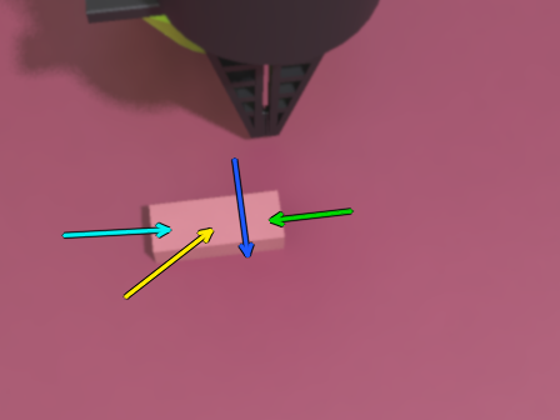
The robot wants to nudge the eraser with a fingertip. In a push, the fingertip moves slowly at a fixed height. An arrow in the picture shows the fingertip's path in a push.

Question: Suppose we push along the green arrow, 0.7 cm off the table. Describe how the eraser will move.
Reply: It slides along with almost no turn.
